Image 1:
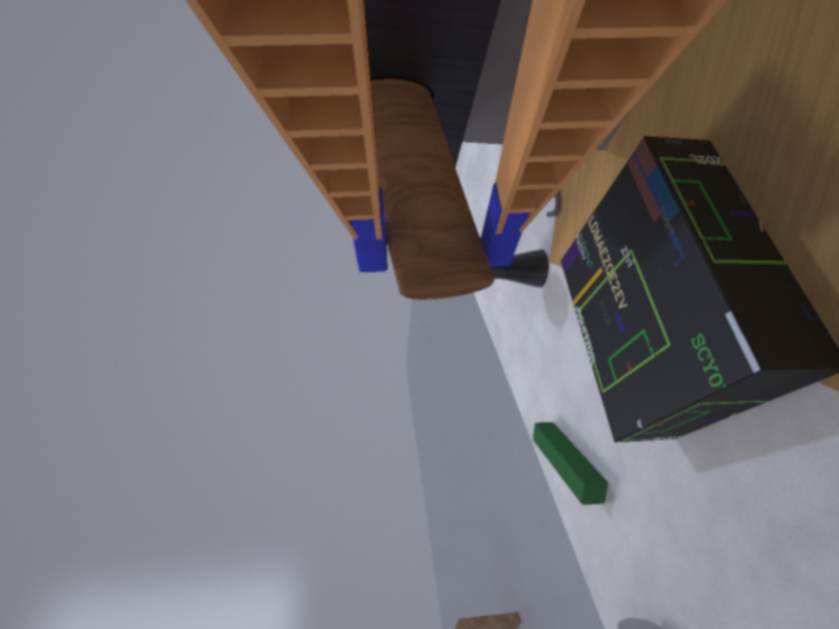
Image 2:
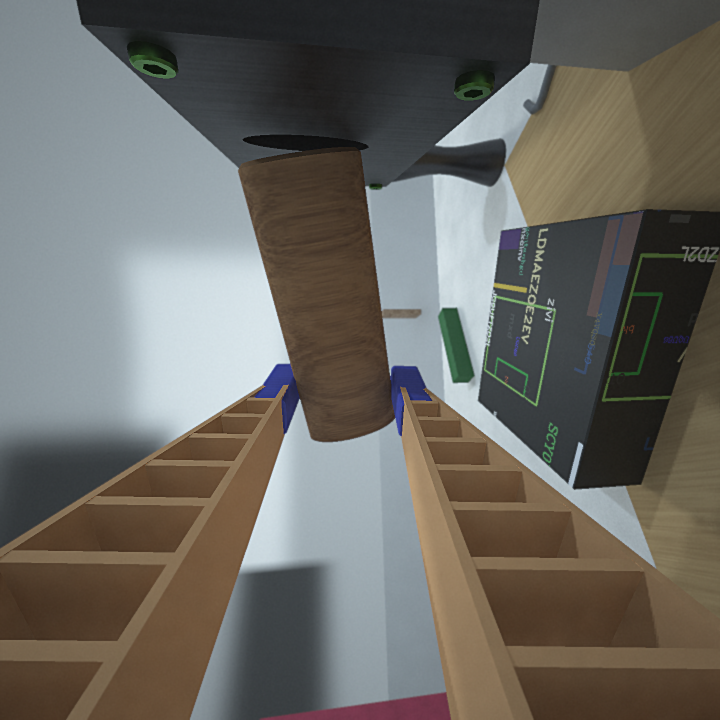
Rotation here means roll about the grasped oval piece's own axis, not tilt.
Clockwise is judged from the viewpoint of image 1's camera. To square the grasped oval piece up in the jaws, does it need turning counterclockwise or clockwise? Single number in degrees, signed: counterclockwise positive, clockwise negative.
12
